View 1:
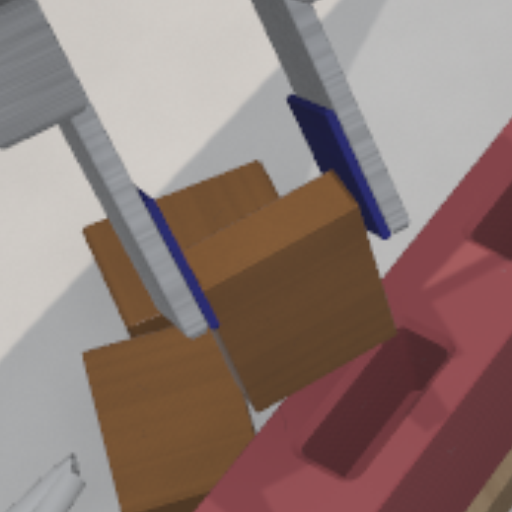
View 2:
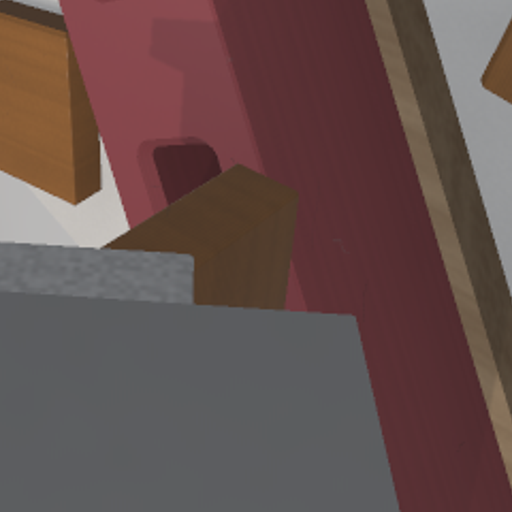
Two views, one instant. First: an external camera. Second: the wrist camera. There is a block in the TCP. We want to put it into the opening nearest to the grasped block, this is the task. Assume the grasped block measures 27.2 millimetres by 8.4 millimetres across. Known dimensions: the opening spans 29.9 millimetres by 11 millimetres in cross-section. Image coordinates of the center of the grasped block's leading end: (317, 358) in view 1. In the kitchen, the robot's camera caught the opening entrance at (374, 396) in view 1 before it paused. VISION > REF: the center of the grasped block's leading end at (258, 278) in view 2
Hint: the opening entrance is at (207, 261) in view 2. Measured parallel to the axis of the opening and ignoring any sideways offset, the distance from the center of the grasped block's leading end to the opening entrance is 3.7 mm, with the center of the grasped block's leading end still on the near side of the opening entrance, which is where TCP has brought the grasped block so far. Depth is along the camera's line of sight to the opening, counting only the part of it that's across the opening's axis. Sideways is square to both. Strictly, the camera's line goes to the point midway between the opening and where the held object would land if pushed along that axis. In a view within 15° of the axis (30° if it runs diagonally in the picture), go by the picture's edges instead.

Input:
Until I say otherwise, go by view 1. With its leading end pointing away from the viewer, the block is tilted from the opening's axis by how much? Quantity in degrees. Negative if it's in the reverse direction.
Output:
1.7
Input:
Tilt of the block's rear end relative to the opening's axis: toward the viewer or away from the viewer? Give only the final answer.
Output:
Toward
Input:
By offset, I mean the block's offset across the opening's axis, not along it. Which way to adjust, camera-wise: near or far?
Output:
Near.
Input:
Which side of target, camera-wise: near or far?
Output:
Far.
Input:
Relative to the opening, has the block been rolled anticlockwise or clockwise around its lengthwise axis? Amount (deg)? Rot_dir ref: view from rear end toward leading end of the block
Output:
Clockwise, 25.4°
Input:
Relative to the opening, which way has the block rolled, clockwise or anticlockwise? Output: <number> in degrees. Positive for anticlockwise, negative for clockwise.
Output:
-25.4
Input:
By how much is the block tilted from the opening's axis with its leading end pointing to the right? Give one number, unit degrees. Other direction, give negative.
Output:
2.0
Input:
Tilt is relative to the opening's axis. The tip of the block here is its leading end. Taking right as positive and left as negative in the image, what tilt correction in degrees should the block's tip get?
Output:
-2.0°
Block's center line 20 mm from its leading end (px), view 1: (292, 294)
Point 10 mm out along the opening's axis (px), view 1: (365, 364)
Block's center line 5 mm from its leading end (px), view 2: (233, 298)
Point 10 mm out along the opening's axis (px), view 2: (157, 302)
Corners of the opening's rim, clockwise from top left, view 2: (142, 151), (205, 147), (277, 378), (209, 367)
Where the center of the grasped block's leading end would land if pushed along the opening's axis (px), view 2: (276, 262)
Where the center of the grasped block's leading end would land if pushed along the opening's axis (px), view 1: (320, 370)
